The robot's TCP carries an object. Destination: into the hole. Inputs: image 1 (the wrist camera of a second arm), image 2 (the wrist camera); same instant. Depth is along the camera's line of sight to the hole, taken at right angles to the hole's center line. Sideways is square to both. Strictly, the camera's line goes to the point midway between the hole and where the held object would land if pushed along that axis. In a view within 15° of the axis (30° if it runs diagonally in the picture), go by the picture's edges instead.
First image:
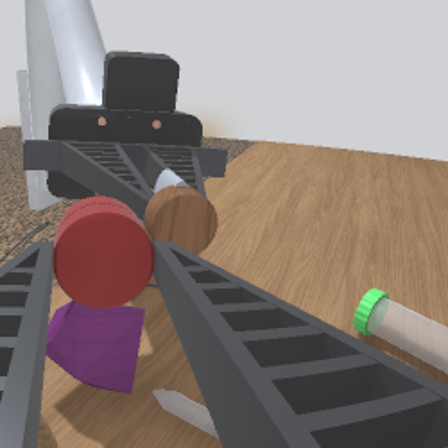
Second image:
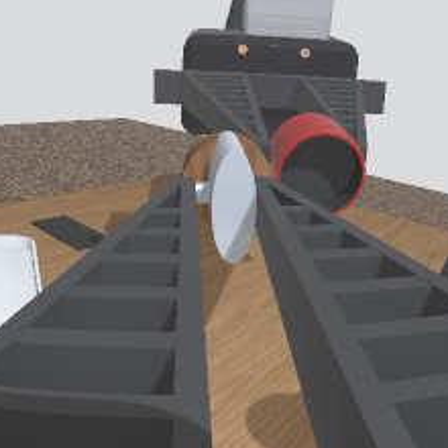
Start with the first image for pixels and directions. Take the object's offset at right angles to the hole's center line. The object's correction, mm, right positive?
-27 mm
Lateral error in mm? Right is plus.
27 mm
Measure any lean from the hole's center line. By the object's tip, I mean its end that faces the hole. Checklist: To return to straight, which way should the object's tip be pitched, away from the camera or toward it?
The tip should be pitched 5° toward the camera.
